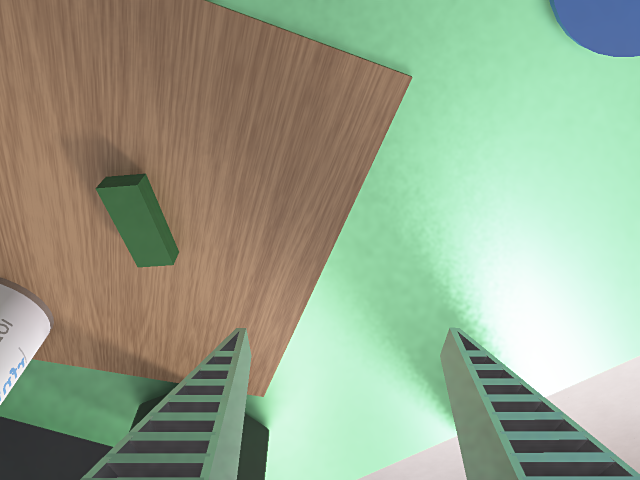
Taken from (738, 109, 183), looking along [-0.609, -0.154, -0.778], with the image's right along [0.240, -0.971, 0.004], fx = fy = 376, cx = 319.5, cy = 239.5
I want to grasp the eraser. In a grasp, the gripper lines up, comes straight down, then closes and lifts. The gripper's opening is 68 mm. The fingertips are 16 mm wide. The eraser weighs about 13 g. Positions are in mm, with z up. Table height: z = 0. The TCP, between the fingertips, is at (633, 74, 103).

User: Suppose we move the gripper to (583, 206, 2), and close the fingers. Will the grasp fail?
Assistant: Yes.
